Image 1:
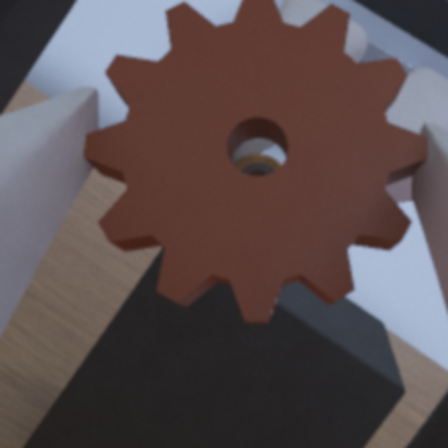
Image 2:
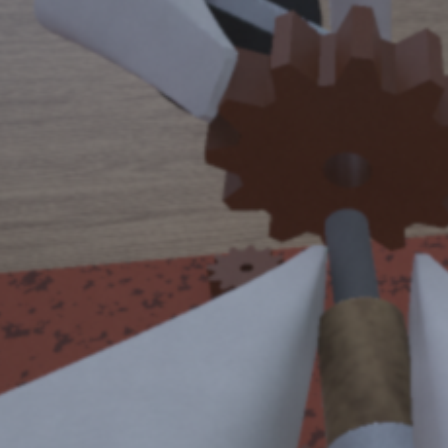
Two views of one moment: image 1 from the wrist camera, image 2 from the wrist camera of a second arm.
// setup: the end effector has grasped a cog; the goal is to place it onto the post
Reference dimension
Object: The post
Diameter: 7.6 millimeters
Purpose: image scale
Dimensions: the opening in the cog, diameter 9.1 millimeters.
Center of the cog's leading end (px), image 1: (259, 165)
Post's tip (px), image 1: (258, 183)
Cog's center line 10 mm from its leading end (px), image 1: (257, 151)
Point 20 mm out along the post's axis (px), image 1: (259, 178)
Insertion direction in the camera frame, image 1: [-0.09, 0.04, 1.00]
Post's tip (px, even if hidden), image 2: (345, 219)
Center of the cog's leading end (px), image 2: (347, 170)
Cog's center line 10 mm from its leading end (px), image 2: (347, 132)
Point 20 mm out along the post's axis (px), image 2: (335, 147)
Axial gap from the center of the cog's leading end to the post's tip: 10.7 mm
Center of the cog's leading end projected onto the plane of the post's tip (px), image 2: (353, 210)
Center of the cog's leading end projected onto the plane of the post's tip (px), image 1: (258, 169)
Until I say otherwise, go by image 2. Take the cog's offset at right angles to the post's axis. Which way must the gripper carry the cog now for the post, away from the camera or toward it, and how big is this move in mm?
Away from the camera, 1.9 mm.
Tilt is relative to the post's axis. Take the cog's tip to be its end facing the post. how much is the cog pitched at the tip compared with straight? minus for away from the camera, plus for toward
-6°
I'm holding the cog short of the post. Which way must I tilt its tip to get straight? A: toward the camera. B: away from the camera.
A
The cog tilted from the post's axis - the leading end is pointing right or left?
Left
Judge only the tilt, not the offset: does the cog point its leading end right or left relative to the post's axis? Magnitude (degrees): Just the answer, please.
Left, 7°
